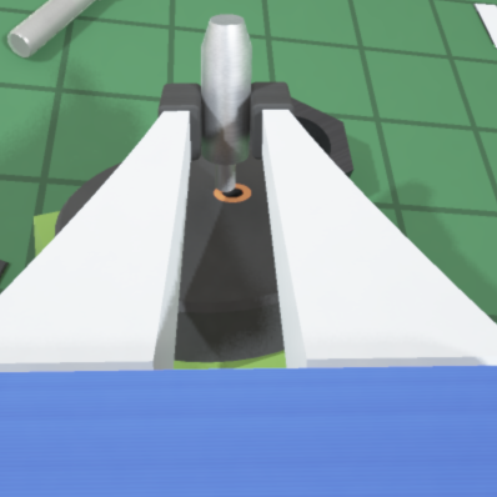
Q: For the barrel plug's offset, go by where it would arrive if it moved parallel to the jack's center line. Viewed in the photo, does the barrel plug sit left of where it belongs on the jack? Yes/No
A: Yes
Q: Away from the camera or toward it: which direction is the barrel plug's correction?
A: Away from the camera.
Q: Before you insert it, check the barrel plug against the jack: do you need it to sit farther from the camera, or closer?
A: Farther
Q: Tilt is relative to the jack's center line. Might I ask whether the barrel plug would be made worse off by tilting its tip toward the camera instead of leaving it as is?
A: No
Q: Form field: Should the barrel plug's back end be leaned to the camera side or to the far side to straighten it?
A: The back end should be leaned 5° to the far side.
